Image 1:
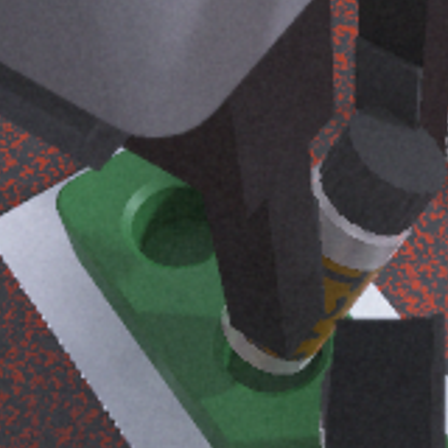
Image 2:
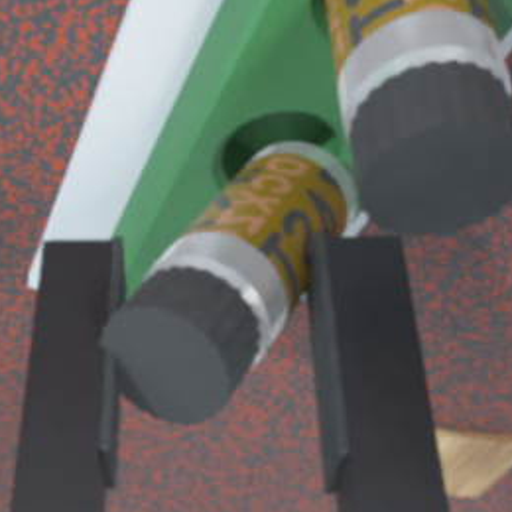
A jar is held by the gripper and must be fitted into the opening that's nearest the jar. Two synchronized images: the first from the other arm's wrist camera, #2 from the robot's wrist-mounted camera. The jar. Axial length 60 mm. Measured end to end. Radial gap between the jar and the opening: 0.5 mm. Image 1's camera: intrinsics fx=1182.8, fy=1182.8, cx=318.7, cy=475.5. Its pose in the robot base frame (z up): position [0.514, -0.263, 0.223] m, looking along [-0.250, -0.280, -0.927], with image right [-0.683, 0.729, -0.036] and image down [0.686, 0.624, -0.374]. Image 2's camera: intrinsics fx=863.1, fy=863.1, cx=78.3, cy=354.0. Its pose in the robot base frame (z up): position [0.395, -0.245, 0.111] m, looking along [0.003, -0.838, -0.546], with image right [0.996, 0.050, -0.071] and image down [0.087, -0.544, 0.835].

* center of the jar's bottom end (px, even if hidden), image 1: (264, 337)
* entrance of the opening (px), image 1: (271, 343)
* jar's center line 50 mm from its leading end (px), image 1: (372, 186)
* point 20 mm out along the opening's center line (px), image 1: (264, 299)
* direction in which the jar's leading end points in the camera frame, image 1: [-0.45, 0.49, 0.74]
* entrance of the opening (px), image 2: (281, 164)
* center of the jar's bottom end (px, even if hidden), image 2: (300, 192)
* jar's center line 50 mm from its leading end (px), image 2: (191, 331)
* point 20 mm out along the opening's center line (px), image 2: (287, 241)
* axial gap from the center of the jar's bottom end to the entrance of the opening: 9 mm
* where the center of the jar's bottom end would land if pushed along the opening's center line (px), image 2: (297, 160)
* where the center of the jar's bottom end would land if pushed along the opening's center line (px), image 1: (267, 355)

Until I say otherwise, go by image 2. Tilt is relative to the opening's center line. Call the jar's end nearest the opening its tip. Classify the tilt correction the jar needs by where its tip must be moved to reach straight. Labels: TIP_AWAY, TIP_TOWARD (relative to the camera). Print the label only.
TIP_TOWARD

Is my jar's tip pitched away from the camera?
Yes.

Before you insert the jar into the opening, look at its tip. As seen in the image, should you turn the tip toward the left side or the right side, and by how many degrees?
The left side, 22 degrees

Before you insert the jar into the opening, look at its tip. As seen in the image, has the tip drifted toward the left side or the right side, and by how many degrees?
The right side, 22 degrees

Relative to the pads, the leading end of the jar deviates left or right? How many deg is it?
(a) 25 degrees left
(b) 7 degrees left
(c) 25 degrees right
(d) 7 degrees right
c

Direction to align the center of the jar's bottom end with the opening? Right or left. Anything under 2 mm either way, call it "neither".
left

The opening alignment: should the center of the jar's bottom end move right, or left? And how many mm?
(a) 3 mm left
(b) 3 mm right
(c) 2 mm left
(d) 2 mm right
a

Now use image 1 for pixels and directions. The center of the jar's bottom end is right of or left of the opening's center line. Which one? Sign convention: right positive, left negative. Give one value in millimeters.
-1
